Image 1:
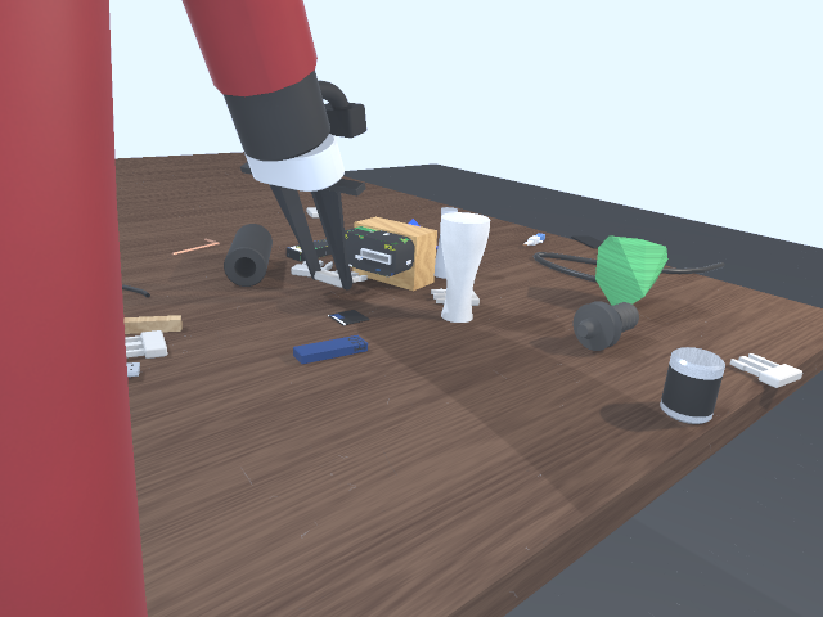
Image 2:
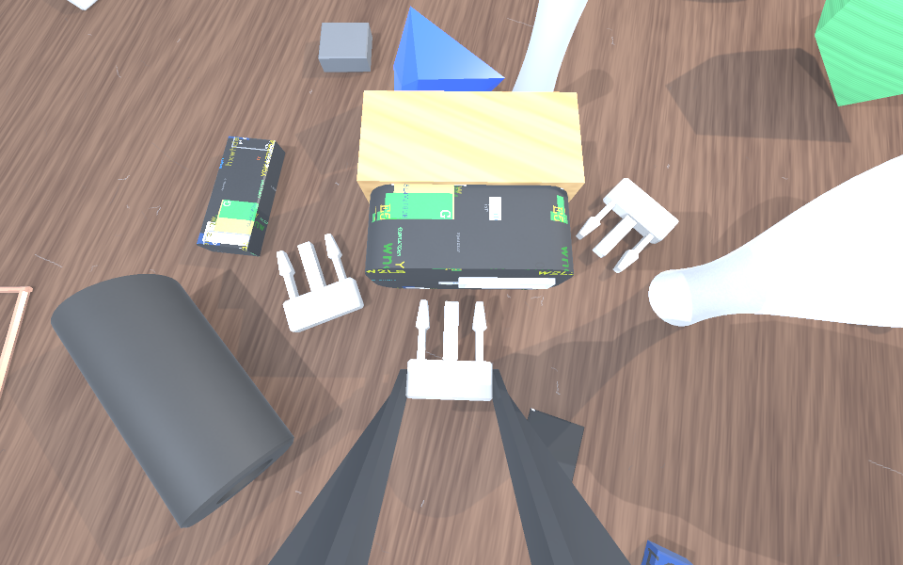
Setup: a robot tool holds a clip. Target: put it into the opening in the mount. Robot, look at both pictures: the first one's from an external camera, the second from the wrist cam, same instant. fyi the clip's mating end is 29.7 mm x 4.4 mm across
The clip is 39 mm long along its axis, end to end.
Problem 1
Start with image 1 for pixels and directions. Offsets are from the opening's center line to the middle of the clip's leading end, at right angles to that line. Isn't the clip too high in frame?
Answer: No
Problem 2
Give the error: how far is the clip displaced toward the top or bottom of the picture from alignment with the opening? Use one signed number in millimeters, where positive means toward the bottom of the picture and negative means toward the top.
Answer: +10.1 mm
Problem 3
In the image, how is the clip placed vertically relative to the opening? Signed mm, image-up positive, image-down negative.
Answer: -10.1 mm
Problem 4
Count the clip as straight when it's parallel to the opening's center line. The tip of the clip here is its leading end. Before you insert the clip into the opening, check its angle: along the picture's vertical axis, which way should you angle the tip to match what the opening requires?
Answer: Up
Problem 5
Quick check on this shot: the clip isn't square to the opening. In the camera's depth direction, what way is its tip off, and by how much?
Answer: Away from the camera, 2°
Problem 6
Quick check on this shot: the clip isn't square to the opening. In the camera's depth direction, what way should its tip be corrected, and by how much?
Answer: Toward the camera, 2°
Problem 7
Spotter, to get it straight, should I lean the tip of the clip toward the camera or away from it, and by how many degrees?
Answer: Toward the camera, 2°
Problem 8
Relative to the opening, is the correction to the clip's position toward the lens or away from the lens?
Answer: Toward the lens
